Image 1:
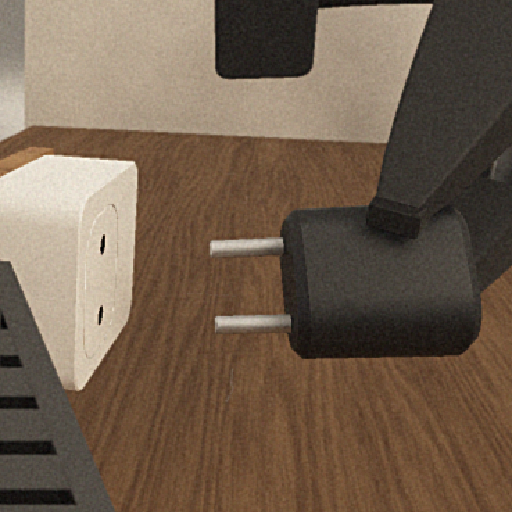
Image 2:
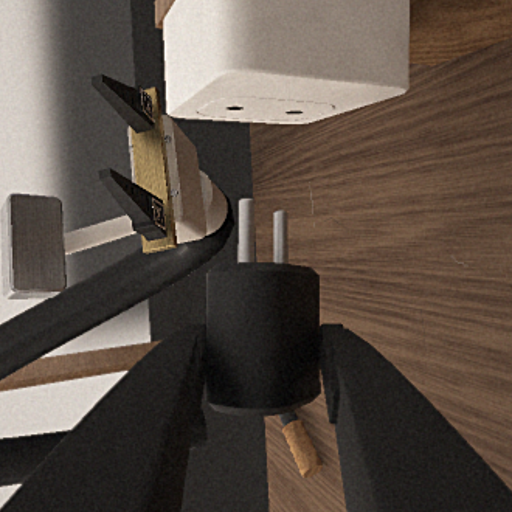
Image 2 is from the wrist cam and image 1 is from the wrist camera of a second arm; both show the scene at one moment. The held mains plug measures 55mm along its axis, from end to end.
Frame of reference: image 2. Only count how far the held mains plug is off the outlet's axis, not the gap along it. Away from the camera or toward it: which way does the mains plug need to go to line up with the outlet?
away
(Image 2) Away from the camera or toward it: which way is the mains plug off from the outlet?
toward
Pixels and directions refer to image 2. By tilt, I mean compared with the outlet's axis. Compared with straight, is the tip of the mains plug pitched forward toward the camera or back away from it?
The tip is pitched back away from the camera.
